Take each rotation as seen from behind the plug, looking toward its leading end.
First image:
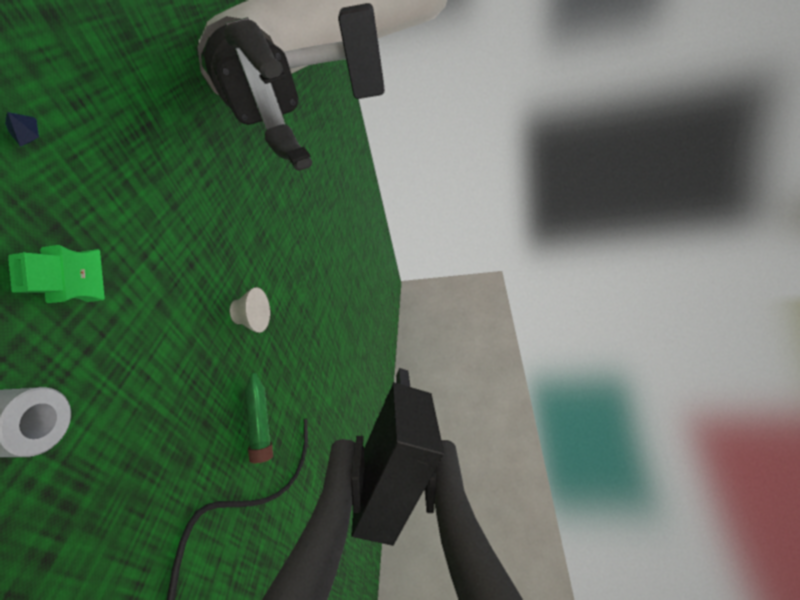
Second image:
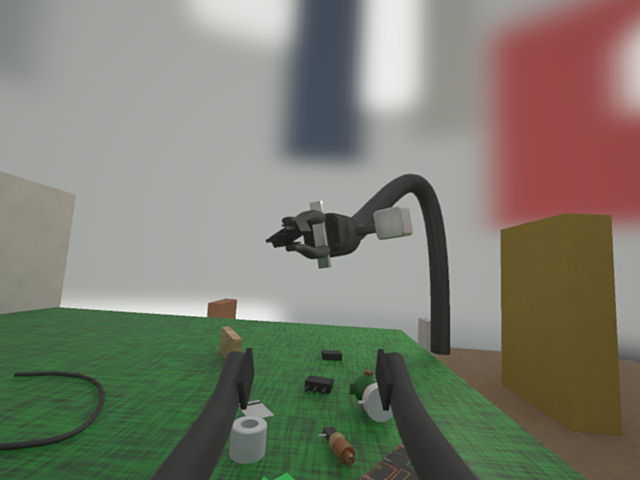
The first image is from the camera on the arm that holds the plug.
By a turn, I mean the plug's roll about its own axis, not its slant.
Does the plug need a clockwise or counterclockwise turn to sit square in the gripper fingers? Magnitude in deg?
20.5° counterclockwise

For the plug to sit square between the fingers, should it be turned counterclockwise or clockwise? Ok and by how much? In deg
20.5° counterclockwise

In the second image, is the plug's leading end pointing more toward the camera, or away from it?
toward
